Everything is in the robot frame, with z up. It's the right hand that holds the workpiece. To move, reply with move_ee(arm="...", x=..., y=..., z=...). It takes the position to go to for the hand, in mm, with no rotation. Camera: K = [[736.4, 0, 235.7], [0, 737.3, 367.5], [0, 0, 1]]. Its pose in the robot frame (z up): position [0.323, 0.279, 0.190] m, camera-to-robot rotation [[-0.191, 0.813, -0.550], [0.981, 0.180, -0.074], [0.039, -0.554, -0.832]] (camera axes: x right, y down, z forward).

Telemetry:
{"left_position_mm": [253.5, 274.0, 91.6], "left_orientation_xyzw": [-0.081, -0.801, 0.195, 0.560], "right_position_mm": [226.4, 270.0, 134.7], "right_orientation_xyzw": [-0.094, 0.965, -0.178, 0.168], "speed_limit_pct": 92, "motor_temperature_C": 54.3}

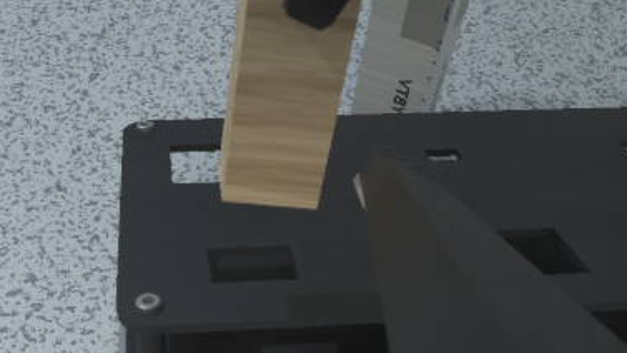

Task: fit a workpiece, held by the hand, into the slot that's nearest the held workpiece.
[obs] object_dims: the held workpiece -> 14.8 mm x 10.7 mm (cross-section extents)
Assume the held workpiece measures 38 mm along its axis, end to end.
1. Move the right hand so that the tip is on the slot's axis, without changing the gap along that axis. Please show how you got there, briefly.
Now at [226.4, 270.0, 134.7]
Move by [-5.9, -2.8, -1.9]
x: 226.4 - 5.9 = 220.5
y: 270.0 - 2.8 = 267.2
z: 134.7 - 1.9 = 132.8
Answer: move_ee(arm="right", x=220.5, y=267.2, z=132.8)
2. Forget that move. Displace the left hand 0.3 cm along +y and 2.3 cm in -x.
move_ee(arm="left", x=230.5, y=277.0, z=91.6)
